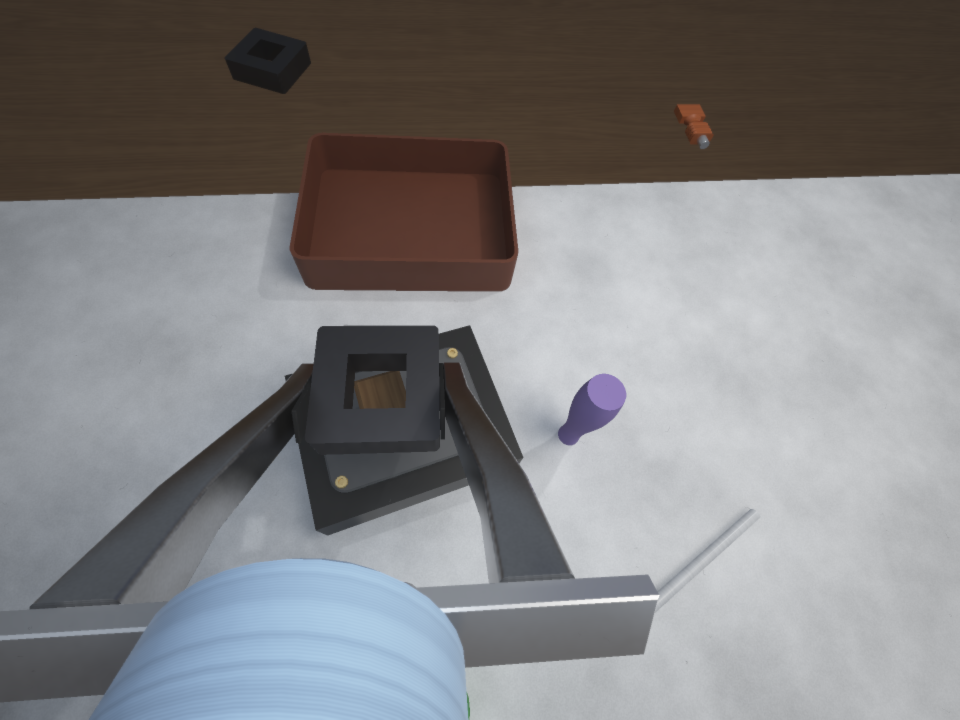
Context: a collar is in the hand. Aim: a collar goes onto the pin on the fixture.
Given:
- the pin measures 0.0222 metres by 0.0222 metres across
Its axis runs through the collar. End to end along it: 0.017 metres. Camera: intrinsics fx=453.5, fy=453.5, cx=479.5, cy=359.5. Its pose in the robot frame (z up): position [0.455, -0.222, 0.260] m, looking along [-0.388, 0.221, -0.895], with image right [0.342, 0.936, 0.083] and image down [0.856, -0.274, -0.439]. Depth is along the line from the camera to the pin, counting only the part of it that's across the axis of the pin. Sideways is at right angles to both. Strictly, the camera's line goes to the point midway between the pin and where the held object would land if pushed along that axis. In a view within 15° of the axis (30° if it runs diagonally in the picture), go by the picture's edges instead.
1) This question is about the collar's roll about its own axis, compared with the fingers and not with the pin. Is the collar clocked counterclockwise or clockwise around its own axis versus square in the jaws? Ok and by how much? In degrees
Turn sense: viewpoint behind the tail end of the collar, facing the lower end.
0.0°

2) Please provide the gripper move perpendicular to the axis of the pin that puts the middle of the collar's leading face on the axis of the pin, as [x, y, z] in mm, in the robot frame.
[-6.1, 0.2, 0.0]

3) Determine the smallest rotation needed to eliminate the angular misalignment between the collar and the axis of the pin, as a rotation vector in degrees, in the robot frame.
[-1, 0, 0]

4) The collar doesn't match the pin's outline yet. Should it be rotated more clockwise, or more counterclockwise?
It should be rotated more counterclockwise.

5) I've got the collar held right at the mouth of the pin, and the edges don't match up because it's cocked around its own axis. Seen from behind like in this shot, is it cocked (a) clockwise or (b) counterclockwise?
a

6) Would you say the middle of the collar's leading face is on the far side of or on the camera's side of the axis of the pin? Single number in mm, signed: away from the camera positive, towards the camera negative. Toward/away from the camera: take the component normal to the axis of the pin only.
-6

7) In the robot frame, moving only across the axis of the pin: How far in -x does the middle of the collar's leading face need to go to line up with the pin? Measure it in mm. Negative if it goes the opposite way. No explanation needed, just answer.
6

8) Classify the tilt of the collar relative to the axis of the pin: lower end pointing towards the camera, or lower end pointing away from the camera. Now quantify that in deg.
Away, 0.4°
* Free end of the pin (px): [381, 394]
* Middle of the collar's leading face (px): [381, 396]
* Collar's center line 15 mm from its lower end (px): [376, 382]
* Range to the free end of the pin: 21.4 cm
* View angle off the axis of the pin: 22.8°
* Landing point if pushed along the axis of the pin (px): [384, 406]
